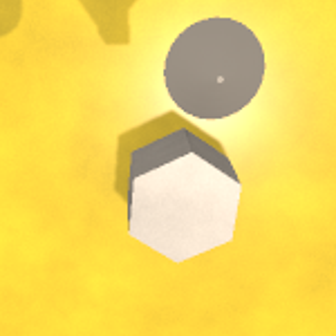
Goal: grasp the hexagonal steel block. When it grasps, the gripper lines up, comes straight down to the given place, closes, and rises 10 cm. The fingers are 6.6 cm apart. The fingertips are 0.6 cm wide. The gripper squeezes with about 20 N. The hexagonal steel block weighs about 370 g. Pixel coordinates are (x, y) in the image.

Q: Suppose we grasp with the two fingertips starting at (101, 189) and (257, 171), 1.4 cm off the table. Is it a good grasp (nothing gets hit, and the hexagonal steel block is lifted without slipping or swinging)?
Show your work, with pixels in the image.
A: Way in: clear.
The fingers overlap it by 1.7 cm from their tips.
Width at the pads: 4.3 cm
Once gripped, the pads press on it about 5° from head-on.
Weight: about 370 g
Center of mass: (180, 195), 0.7 cm horizontally from the middle of where it's gripped
The pads can hold that.
Answer: Yes.
